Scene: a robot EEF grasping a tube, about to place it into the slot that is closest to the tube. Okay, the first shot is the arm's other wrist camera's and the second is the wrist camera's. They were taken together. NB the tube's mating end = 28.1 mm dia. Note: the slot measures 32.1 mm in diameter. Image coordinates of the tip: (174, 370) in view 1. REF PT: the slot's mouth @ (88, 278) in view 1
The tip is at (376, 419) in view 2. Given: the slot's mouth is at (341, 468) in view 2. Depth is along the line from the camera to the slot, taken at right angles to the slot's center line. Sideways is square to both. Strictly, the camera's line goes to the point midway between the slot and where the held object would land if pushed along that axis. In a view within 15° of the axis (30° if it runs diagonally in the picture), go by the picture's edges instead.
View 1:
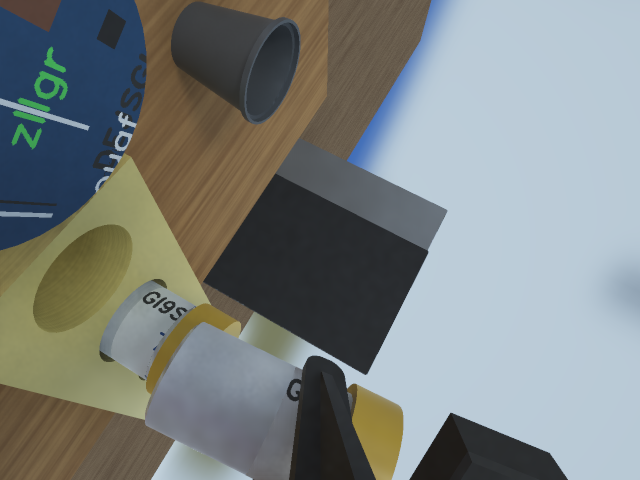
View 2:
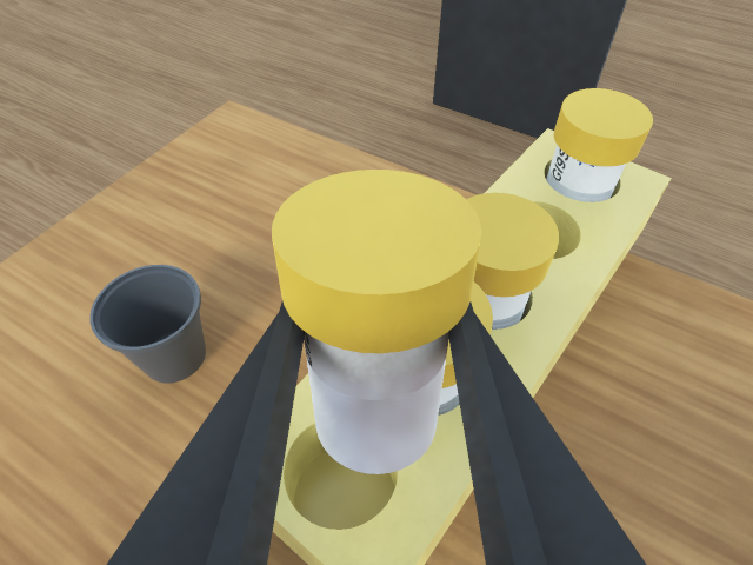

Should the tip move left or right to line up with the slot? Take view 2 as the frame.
Left
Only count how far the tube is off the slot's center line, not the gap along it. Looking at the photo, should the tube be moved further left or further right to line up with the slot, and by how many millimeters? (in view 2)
Further left, 9.9 mm
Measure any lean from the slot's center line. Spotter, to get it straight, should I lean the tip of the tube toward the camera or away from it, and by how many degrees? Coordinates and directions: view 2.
Away from the camera, 9°
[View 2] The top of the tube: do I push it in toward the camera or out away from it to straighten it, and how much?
In toward the camera, 9 degrees
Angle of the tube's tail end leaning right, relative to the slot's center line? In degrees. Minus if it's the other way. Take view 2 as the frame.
1
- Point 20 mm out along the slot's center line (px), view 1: (149, 315)
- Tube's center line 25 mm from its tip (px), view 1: (261, 413)
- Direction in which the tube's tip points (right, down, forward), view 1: [-0.90, -0.43, 0.02]
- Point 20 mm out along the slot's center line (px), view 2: (336, 440)
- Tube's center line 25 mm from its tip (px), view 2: (376, 350)
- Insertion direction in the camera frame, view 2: [0.00, 0.63, 0.78]
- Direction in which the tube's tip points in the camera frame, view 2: [0.00, 0.74, 0.67]
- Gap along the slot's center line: 31.9 mm
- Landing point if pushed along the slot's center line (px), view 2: (376, 468)
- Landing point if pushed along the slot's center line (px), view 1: (77, 310)
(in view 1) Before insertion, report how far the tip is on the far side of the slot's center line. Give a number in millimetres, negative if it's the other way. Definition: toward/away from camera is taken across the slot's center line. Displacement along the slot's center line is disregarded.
5.7
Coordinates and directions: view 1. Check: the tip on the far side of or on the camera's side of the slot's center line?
Far side
